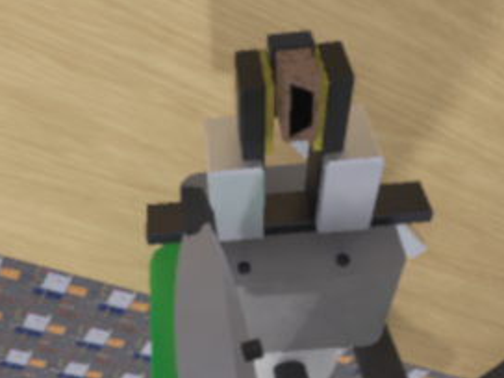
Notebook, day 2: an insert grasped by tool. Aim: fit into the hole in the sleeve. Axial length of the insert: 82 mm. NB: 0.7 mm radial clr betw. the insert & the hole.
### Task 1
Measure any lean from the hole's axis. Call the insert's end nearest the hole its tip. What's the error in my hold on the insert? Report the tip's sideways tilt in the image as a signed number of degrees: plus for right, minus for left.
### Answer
-2°
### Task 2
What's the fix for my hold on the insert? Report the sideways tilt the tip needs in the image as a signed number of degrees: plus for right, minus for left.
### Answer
2°
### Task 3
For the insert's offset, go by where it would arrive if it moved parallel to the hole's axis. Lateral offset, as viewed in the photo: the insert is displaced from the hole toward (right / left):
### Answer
Left
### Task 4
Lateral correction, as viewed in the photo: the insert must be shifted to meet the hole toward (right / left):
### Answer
Right
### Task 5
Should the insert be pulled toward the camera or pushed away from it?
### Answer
pulled
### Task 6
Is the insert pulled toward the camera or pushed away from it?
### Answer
pushed
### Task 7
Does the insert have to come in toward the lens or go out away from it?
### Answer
in
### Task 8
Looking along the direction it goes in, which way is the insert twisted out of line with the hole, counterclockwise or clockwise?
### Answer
It's twisted 15° counterclockwise out of line.
